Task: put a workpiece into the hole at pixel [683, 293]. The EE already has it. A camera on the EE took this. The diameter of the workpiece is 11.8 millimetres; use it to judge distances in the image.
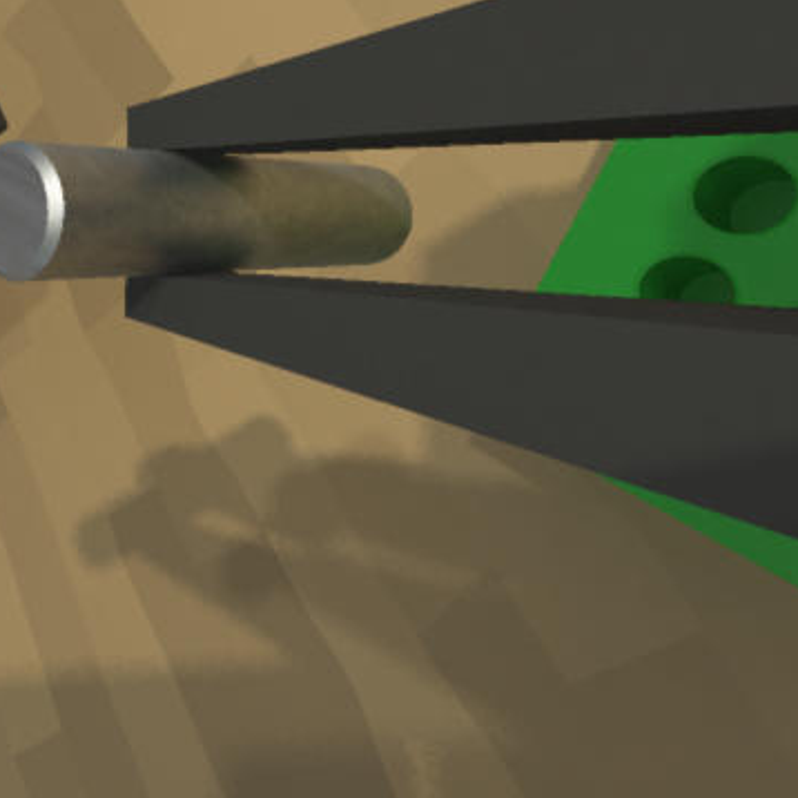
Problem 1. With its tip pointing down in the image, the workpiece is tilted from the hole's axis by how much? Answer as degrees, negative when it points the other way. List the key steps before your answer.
Tip at (365, 215)
50 mm back along its center line: (60, 211)
If it were straight, that would be at (65, 122)
The difference has a component of 84.6 px down in the image
At about 11.51 px/mm, that's 84.6 / 11.51 = 7.4 mm
Its rear end leans asin(7.4 / 50) = 9° that way, so its tip points up in the image
=> -9
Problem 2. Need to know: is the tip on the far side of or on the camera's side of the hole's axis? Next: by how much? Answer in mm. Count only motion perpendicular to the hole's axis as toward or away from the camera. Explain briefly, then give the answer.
Tip at (365, 215), hole at (683, 293)
Gap along the axis ≈ 76.2 mm
Pushed straight in, it lands at (605, 289)
Its miss has a component of 73.1 px away from the camera
Scale that way ≈ 7.46 px/mm
Offset = 73.1 / 7.46 = 9.8 mm
=> 9.8 mm to the far side
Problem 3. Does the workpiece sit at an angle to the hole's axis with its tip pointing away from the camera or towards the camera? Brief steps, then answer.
If it were straight, the workpiece would be seen about 30° from end-on
It's seen about 28° from end-on
Its rear end leans 30 - 28 = 2° towards the camera, so its tip points away from the camera
=> Away
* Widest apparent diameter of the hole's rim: 98 px
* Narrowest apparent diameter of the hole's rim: 77 px
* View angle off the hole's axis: 16°
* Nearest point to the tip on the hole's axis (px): (457, 215)
